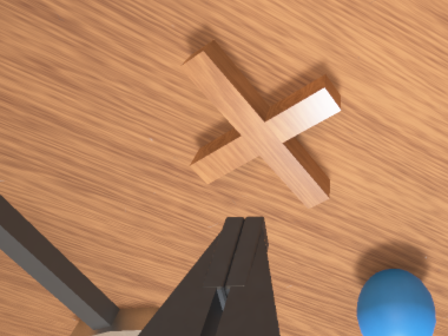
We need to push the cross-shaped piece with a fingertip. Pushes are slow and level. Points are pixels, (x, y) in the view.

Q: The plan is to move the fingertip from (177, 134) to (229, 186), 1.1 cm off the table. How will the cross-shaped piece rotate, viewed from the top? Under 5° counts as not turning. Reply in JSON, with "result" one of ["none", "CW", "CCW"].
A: {"result": "CCW"}
